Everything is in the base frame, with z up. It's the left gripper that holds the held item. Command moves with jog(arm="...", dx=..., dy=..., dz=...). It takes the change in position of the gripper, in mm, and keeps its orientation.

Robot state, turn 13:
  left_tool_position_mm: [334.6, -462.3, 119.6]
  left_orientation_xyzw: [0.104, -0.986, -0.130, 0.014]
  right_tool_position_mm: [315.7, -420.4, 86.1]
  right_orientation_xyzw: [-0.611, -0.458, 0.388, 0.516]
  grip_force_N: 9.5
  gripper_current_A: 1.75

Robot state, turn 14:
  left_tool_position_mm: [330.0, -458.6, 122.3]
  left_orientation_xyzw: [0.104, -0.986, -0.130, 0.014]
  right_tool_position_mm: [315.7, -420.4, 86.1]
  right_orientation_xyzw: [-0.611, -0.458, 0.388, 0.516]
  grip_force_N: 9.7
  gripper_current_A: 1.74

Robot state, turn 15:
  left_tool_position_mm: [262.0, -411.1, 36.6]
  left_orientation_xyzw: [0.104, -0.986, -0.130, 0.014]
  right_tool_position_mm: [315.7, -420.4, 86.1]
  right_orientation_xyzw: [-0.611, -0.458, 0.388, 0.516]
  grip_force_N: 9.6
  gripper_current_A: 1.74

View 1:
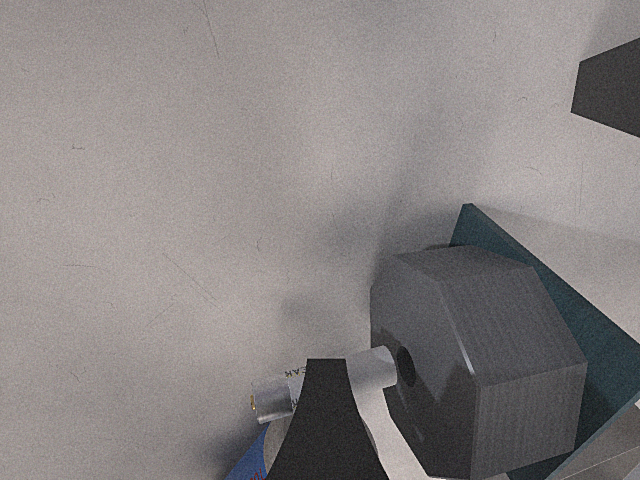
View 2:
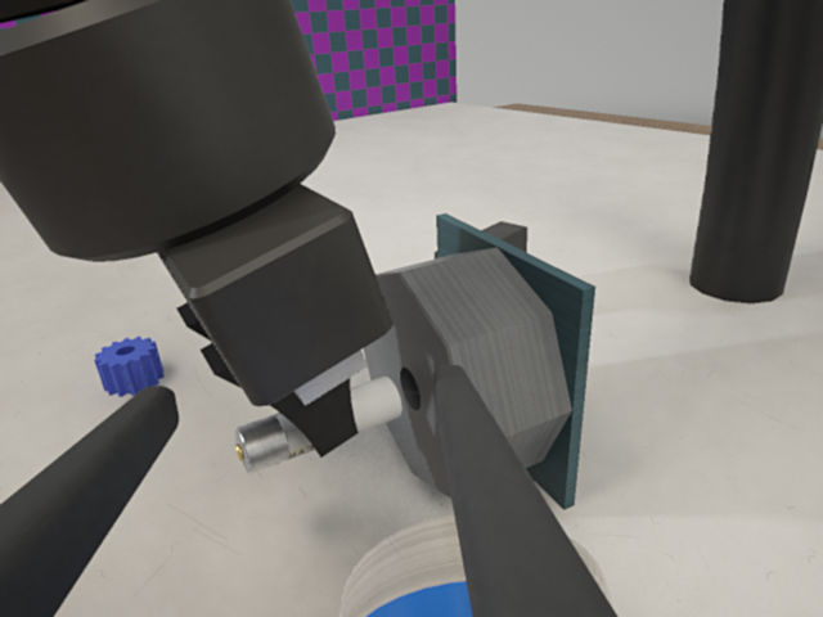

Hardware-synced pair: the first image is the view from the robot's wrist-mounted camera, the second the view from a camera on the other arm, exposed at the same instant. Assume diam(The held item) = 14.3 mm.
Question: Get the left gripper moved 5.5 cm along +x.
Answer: jog(arm="left", dx=55.0, dy=0.0, dz=0.0)
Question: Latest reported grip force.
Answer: 9.6 N
